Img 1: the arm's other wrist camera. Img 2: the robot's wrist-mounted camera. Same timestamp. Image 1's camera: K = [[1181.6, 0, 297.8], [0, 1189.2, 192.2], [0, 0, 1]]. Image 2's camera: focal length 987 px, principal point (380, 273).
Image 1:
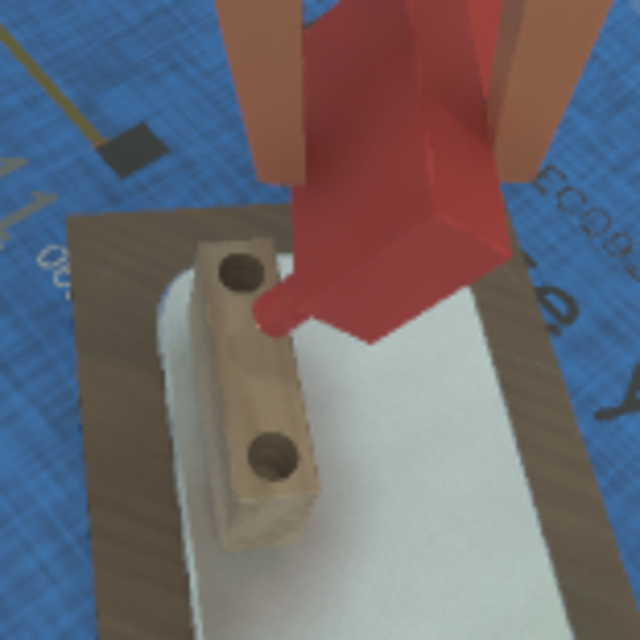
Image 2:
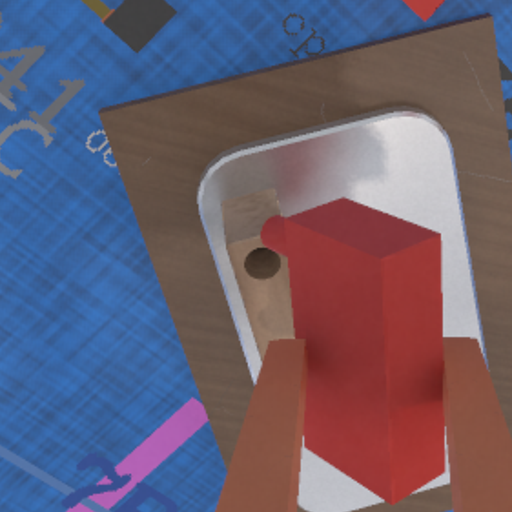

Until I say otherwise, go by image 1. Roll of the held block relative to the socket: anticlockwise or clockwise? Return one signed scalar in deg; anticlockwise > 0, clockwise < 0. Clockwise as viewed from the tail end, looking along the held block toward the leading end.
-10.4

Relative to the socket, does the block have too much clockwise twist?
Yes.

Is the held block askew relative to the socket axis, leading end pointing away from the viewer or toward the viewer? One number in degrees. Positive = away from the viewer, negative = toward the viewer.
-11.8

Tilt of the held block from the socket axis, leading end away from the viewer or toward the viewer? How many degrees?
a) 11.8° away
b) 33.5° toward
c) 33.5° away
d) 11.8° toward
d

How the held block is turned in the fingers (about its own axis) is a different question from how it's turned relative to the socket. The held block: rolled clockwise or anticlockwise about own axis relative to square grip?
Anticlockwise

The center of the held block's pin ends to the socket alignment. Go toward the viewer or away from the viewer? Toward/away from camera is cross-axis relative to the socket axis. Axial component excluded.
Toward

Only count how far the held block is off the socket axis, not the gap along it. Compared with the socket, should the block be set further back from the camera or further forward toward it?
Further forward

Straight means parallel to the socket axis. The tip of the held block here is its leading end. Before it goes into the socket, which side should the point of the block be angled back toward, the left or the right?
It should be angled back toward the right.

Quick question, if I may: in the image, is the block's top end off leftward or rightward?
It is off 29.8° rightward.
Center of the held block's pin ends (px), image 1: (266, 231)
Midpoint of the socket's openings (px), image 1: (256, 360)
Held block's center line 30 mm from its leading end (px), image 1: (408, 123)
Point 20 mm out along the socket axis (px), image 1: (275, 293)
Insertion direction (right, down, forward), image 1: [-0.16, 0.57, 0.80]
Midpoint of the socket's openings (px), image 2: (280, 324)
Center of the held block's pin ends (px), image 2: (280, 304)
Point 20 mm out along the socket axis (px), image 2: (290, 377)
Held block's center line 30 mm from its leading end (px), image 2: (383, 358)
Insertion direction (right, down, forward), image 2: [-0.19, -0.48, 0.86]
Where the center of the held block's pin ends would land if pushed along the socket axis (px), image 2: (273, 268)
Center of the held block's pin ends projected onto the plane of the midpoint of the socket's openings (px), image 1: (254, 281)
